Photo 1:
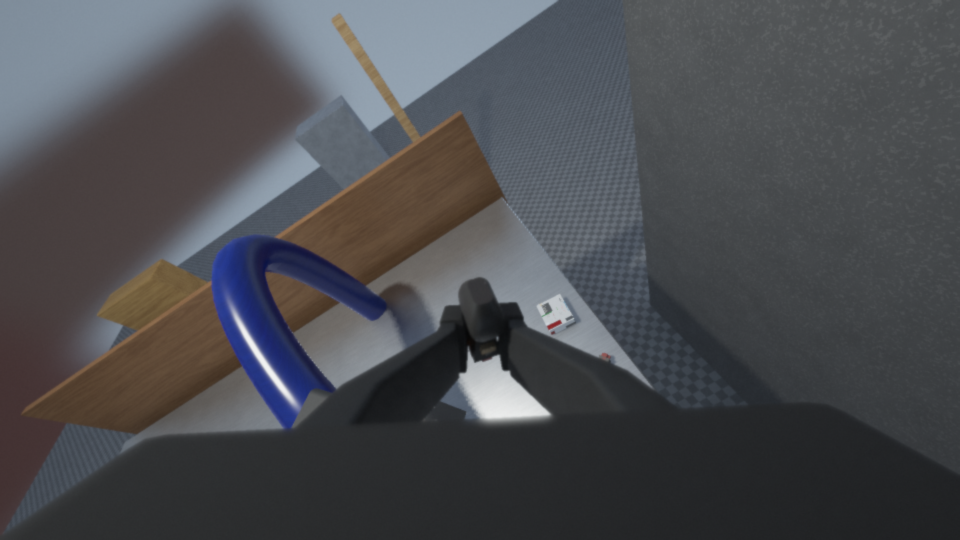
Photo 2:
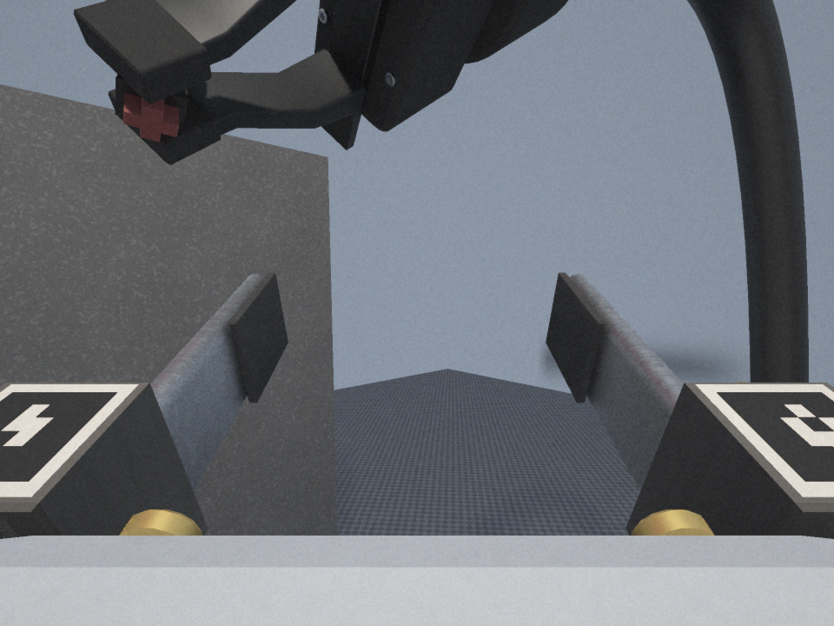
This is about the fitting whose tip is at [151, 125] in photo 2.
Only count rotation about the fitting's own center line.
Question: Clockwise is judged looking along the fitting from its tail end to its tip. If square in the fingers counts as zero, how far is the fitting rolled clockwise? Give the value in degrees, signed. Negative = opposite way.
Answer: -16
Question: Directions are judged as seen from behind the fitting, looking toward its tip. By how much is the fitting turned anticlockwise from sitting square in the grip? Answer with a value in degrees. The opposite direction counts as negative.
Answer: 16
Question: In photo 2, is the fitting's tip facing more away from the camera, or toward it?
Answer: Toward
